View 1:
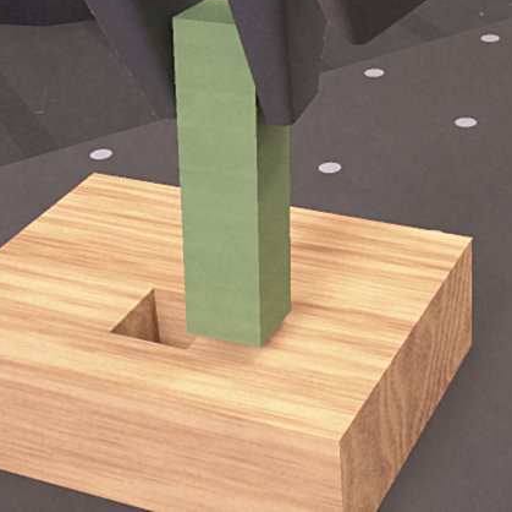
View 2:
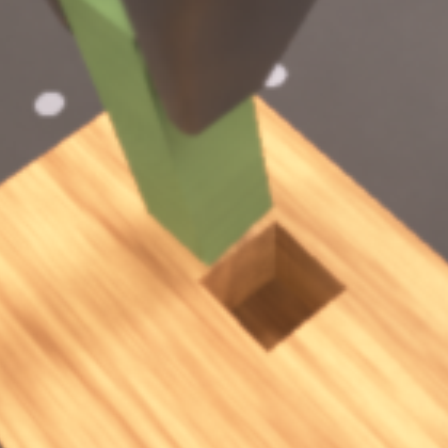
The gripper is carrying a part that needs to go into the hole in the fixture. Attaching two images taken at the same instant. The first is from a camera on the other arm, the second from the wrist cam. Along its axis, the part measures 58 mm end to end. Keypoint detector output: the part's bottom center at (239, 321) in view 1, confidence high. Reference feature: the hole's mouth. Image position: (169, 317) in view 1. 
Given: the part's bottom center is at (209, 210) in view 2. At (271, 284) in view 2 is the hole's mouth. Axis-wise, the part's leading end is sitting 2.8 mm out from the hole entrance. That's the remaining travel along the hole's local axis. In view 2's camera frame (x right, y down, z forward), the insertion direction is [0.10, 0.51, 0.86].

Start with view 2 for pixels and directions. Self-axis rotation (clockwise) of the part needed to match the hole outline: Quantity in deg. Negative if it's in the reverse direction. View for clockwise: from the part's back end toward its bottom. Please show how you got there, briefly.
Across its bottom, its midline runs from (177, 240) to (241, 180)
Matched to the hole, that would run from (175, 238) to (243, 182)
So it's rolled about 3° counterclockwise
Final answer: 3
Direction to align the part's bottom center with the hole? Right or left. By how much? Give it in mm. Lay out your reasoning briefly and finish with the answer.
Bottom at (209, 210), hole at (271, 284)
Gap along the axis ≈ 2.8 mm
Pushed straight in, it lands at (210, 219)
Its miss has a component of 56.9 px left
Scale that way ≈ 6.37 px/mm
Offset = 56.9 / 6.37 = 8.9 mm
Final answer: Right, 8.9 mm
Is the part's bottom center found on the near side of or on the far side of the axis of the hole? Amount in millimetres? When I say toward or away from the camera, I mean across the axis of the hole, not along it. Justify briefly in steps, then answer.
View 2: bottom at (209, 210), hole at (271, 284)
View 1: bottom at (239, 321), hole at (169, 317)
Let g be the gap along the axis, d the offset away from view 2's camera, and s the offset to the right in view 2
s ≈ -8.9 mm
In view 2 it looks 11.8 mm out along the axis: 0.46 g + 0.89 d + 0.06 s = 11.8
In view 1 it looks -2.5 mm out along the axis: 0.84 g - 0.51 d - 0.17 s = -2.5
Solving: g = 2.8 mm, d = 12.4 mm
Final answer: Far side, 12.4 mm
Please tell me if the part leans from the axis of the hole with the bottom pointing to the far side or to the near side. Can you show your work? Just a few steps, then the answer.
Bottom at (209, 210)
20 mm back along its center line: (190, 144)
If it were straight, that would be at (201, 136)
The difference has a component of 6.1 px to the near side
At about 5.78 px/mm, that's 6.1 / 5.78 = 1.1 mm
Its back end leans asin(1.1 / 20) = 3° that way, so its bottom points to the far side
Final answer: Far side
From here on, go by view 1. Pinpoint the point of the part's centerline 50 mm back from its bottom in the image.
(232, 56)
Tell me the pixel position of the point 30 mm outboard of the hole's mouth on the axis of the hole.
(152, 174)
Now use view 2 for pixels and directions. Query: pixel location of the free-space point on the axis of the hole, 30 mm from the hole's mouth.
(270, 177)
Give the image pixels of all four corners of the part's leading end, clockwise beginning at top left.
(147, 212), (211, 155), (273, 207), (208, 268)
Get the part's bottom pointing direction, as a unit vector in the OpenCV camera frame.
[0.18, 0.46, 0.87]
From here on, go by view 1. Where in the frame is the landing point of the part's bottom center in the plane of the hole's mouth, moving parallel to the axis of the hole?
(240, 334)
